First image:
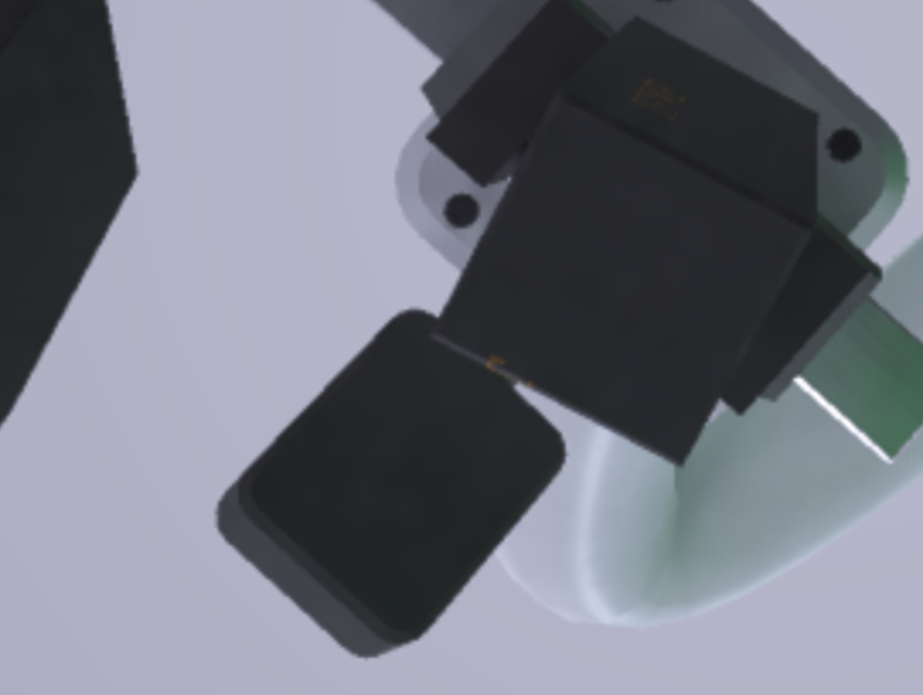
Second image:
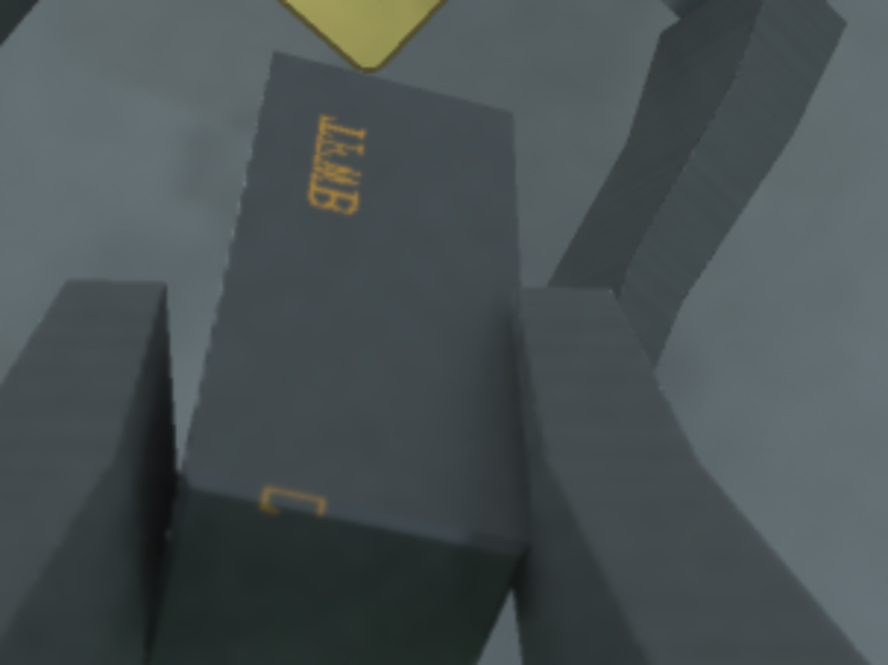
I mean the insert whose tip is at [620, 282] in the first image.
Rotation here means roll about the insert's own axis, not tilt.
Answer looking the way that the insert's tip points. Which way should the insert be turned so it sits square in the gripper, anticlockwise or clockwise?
anticlockwise
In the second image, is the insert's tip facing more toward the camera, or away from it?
away
